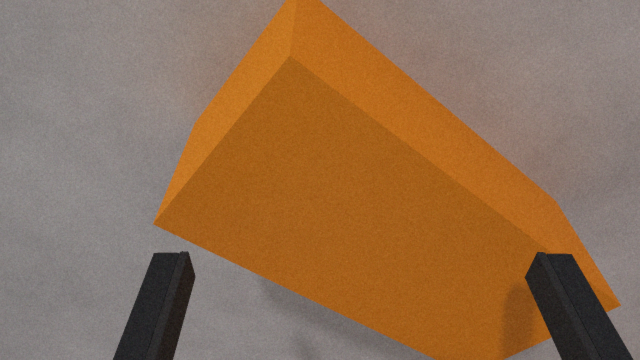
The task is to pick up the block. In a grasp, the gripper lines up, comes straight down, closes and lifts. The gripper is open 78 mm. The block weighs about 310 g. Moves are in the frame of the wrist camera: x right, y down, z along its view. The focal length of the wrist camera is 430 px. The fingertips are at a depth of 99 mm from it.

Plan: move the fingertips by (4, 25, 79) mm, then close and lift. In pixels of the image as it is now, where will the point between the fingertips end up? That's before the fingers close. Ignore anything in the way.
(352, 285)

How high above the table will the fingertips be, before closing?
14 mm

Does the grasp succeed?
No.

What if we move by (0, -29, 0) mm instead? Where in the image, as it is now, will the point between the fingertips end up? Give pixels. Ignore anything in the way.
(361, 136)

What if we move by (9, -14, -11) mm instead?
(408, 204)
